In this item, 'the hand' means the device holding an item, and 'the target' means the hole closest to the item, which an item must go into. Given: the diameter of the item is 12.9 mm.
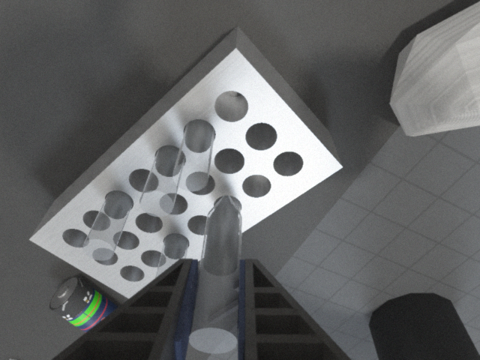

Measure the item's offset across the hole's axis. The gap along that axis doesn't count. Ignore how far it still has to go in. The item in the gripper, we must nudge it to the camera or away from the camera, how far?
Away from the camera, 1.4 mm.
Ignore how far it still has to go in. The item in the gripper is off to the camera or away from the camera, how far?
To the camera, 1.4 mm.
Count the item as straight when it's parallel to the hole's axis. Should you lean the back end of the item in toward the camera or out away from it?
toward
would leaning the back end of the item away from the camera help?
no
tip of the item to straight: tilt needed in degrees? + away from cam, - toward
+2°
